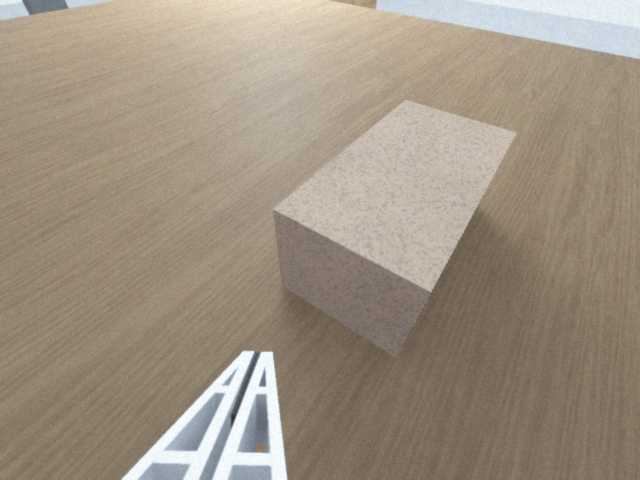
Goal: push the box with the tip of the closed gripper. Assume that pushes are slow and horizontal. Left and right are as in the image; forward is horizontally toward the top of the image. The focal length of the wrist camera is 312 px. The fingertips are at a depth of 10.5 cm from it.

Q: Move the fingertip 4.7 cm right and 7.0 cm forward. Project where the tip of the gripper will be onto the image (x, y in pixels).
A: [373, 224]

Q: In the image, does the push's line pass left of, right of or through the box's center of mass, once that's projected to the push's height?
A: Through it

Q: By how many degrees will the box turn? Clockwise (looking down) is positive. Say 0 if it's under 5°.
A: 0

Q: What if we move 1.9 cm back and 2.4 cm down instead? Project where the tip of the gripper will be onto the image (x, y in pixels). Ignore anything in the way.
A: [259, 447]

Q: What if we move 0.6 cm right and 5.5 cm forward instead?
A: [287, 246]

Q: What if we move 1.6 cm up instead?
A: [251, 349]

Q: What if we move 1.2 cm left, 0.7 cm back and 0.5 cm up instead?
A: [213, 386]

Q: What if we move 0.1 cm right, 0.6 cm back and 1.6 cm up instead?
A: [252, 370]
